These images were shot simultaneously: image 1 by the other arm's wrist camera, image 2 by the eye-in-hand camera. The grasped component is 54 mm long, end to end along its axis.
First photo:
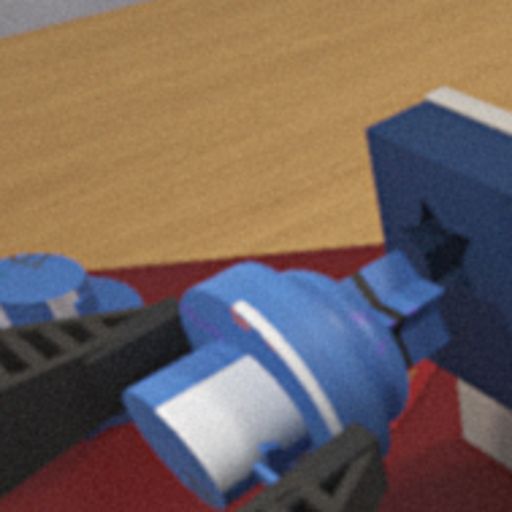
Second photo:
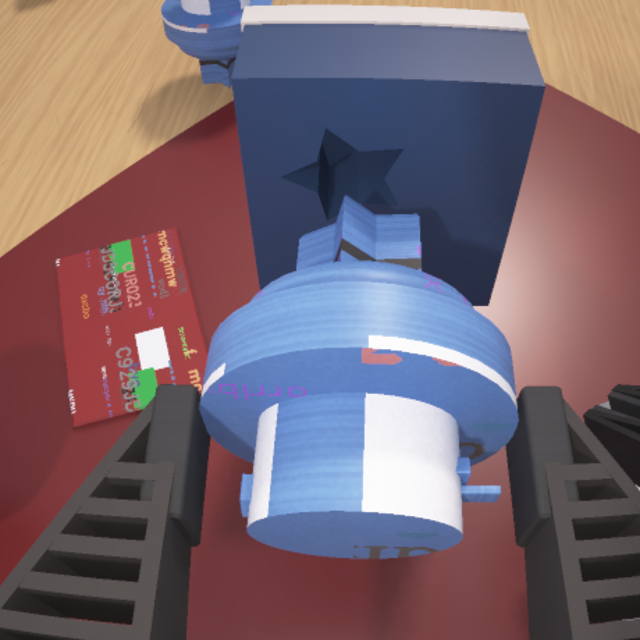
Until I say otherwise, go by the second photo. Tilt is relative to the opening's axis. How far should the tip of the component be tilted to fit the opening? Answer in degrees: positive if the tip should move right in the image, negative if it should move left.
-2°
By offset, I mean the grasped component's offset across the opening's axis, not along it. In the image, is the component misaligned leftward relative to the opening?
No
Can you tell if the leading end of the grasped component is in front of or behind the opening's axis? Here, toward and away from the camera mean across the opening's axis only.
Behind
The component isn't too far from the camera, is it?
Yes, it is.
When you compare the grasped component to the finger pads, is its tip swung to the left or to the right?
Right
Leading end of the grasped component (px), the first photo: (418, 296)
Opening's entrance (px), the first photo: (440, 249)
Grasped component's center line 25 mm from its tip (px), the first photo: (316, 360)
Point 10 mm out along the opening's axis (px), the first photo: (404, 271)
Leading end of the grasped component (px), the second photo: (364, 237)
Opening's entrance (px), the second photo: (347, 177)
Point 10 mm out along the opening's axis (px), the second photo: (346, 217)
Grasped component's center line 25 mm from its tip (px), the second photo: (360, 357)
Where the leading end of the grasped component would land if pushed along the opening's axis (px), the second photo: (363, 197)
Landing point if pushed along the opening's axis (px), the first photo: (452, 273)
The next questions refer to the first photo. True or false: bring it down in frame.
False
